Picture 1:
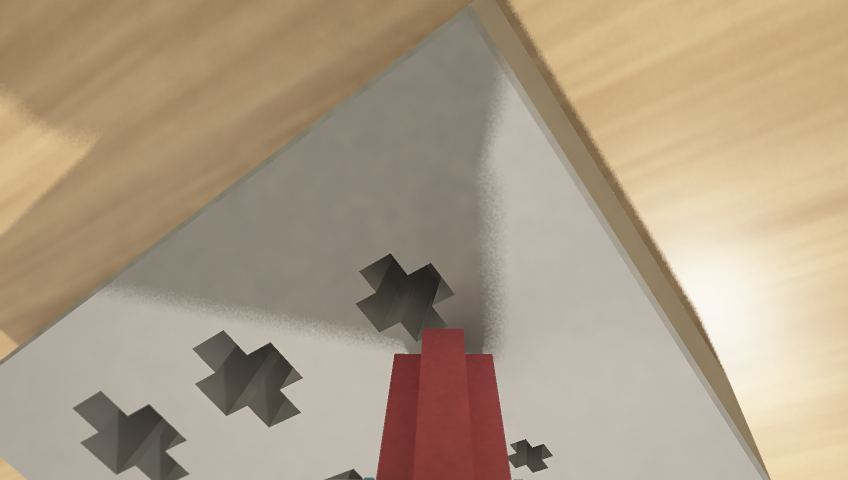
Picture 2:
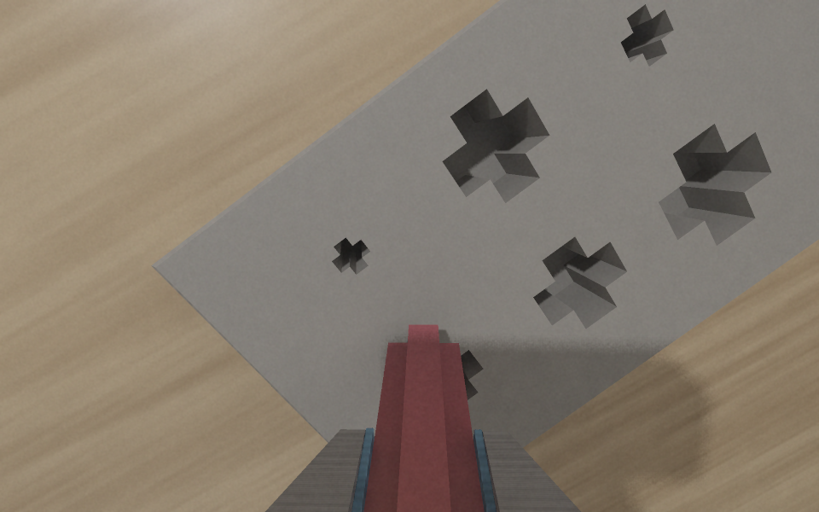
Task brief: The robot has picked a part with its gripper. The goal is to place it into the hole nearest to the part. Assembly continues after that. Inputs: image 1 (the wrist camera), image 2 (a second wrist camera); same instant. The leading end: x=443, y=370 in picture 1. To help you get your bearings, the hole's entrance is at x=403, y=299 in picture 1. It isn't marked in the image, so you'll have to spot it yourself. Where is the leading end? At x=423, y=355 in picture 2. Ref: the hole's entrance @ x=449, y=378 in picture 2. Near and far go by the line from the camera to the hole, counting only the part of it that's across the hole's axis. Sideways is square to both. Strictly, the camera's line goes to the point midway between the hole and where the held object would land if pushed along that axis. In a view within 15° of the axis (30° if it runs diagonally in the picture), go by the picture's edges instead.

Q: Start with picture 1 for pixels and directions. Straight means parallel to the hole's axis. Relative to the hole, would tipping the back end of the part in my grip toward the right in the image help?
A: No
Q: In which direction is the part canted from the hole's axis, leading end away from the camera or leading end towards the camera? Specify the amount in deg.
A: away, 9 degrees
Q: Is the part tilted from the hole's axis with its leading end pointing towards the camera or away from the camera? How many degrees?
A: away, 9 degrees
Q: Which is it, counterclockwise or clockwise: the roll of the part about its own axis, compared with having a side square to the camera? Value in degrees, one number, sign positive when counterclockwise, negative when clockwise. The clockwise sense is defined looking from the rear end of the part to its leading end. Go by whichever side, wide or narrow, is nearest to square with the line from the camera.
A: 0
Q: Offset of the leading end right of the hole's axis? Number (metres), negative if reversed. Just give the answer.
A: 0.0092
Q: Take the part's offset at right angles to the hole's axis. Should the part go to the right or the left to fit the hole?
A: It should go to the left.
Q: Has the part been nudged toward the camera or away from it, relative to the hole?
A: Away from it
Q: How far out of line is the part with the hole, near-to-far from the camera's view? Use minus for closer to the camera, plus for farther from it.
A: +7.0 mm
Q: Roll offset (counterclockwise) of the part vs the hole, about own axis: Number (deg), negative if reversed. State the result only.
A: -35
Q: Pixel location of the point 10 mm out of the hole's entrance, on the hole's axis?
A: x=387, y=338
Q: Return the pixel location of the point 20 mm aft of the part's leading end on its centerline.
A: x=443, y=466
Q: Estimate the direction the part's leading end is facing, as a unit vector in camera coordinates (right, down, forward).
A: [0.03, -0.36, 0.93]
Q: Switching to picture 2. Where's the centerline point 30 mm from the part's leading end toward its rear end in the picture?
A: x=423, y=477
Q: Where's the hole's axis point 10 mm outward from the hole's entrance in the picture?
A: x=460, y=404
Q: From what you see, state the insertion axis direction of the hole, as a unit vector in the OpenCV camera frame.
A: [-0.13, -0.24, 0.96]
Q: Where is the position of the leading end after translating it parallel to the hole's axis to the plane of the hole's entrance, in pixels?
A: x=419, y=344
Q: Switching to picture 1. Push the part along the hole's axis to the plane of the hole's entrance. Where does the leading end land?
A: x=448, y=351
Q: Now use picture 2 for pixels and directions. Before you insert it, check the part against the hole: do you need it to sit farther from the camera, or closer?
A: Farther
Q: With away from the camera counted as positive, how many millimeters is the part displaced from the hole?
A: -11.0 mm
